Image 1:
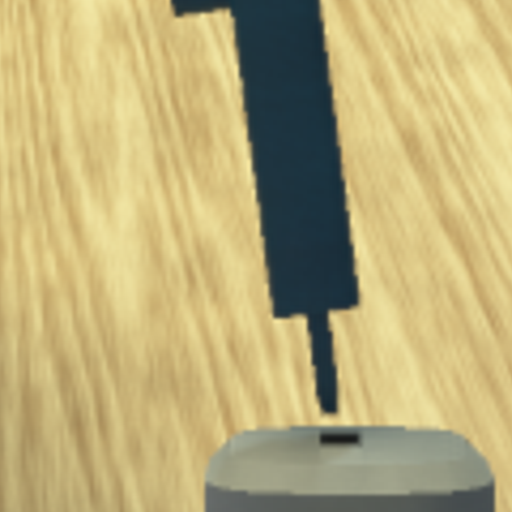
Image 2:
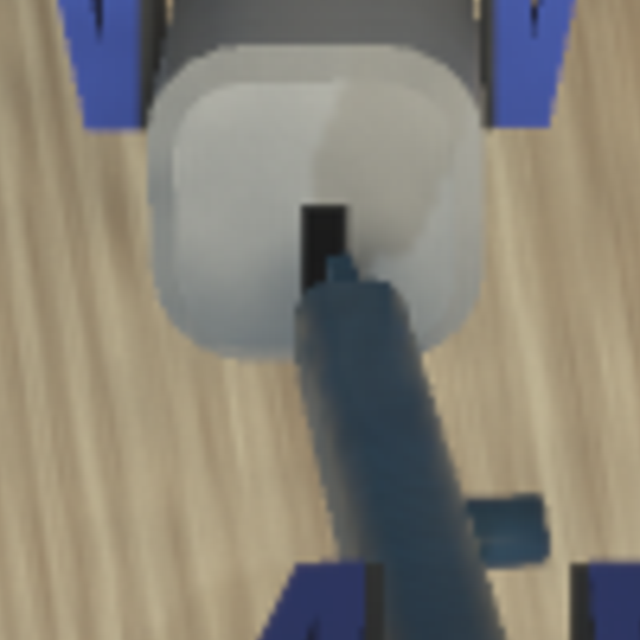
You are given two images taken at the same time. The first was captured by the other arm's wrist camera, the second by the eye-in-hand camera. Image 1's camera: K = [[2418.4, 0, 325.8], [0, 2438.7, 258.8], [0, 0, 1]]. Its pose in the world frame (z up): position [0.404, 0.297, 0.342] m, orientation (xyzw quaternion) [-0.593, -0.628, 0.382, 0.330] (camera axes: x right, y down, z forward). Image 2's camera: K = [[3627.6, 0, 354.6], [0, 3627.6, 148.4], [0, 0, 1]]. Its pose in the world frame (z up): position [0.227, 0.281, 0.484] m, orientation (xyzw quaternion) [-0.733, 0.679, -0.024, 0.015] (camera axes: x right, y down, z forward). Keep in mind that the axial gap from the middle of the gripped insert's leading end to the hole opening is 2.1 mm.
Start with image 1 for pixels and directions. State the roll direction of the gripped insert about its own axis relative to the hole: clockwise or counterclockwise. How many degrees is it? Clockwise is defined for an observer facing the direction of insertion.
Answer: 0 deg

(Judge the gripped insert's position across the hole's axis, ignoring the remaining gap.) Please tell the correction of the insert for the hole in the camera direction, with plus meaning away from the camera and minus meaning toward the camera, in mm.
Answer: -1.2 mm

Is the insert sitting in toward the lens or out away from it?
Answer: out

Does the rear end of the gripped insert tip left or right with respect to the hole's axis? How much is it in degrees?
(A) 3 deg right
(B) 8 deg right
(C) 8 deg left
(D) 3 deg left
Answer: C
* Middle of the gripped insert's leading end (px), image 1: (330, 411)
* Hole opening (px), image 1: (340, 438)
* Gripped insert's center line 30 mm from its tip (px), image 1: (283, 59)
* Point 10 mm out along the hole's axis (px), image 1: (340, 320)
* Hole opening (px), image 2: (325, 260)
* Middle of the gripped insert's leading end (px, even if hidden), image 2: (336, 288)
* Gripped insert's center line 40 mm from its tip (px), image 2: (410, 563)
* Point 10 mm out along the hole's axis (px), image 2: (321, 319)
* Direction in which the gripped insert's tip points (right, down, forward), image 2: [-0.11, -0.38, 0.92]
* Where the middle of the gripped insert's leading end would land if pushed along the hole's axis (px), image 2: (337, 275)
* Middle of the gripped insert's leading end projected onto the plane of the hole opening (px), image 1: (330, 436)

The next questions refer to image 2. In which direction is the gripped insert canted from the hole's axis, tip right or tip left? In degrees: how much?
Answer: Left, 8 deg

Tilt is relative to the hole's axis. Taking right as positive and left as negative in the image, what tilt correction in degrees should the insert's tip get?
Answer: 8°
